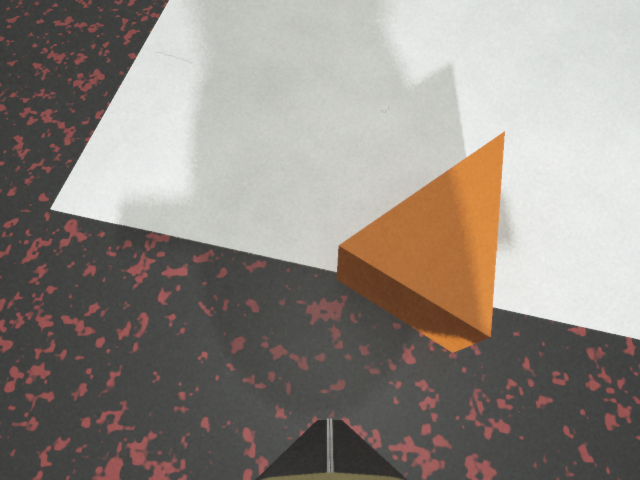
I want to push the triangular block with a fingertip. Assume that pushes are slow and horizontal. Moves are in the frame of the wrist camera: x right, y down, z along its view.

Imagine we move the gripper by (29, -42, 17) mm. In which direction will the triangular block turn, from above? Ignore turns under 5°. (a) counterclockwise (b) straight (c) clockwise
b
